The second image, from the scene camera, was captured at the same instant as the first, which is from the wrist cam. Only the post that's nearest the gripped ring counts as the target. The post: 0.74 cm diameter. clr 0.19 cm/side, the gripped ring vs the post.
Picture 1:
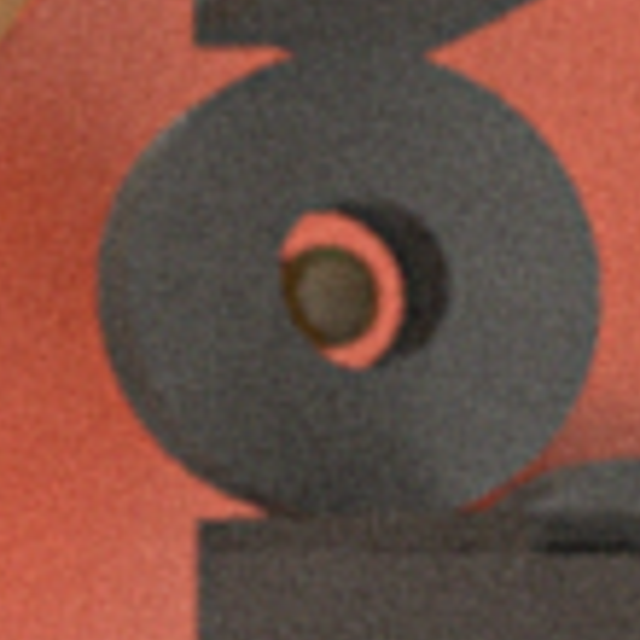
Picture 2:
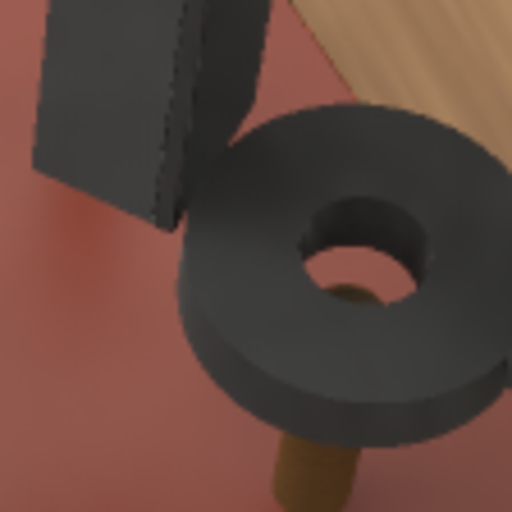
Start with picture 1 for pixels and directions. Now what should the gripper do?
It's lined up and straight, so slide it straight on.
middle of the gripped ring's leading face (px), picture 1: (319, 294)
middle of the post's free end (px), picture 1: (336, 294)
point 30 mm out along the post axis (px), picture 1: (569, 226)
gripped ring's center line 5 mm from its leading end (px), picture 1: (349, 285)
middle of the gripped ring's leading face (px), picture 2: (355, 299)
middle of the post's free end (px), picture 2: (349, 311)
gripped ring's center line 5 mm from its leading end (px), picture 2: (362, 266)
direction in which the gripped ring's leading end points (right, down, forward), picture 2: [-0.03, 0.50, 0.87]
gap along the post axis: 0 mm
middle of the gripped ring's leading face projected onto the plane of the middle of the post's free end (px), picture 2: (354, 300)
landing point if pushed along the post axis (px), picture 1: (318, 295)
